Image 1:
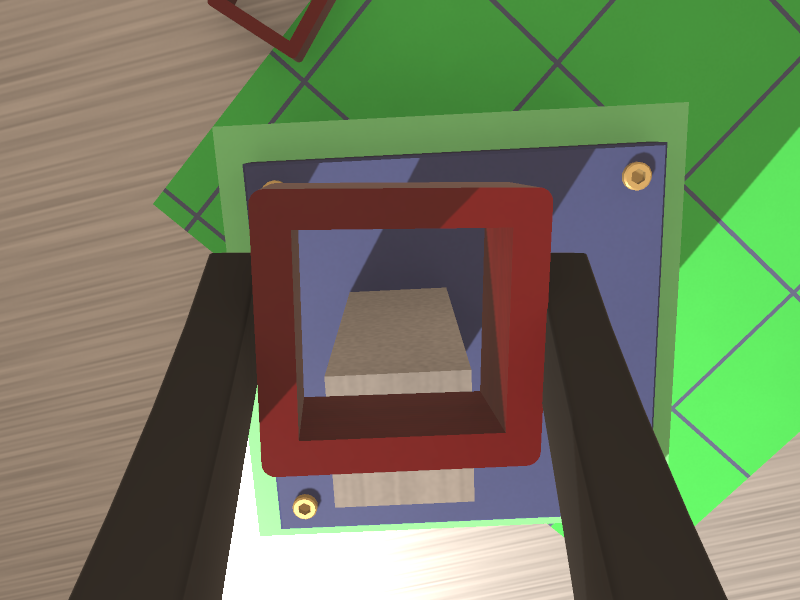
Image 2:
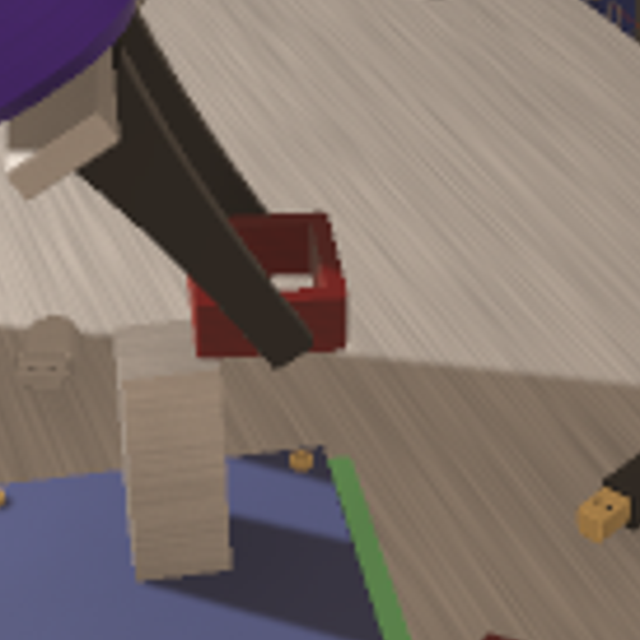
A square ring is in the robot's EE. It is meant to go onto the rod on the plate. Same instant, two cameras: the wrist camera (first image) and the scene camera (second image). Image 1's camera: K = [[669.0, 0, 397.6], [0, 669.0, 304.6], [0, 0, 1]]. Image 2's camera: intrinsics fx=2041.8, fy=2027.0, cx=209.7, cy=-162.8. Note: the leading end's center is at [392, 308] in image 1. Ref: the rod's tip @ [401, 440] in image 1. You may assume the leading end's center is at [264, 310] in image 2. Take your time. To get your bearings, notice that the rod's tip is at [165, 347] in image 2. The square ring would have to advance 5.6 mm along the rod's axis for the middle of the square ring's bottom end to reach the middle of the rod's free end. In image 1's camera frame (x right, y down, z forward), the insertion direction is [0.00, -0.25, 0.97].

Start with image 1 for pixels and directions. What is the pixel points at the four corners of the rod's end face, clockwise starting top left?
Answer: [324, 376], [471, 369], [474, 501], [335, 507]

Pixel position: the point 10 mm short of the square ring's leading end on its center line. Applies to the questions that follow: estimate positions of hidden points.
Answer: [402, 331]

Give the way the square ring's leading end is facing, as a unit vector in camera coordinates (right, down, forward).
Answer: [-0.09, -0.22, 0.97]

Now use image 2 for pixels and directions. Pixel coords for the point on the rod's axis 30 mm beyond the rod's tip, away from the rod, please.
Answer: [156, 203]

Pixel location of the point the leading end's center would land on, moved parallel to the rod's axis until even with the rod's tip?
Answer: [265, 336]

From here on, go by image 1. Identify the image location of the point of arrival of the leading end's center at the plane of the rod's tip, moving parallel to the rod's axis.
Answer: [393, 295]

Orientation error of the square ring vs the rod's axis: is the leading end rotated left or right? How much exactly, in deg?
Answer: left, 5°

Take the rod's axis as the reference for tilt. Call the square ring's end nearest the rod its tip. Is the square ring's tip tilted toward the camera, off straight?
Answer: No.

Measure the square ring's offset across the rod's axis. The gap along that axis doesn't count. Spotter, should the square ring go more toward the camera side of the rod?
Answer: No

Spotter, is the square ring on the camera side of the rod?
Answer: Yes

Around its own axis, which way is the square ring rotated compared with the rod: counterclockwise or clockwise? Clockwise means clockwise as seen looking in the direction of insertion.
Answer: clockwise
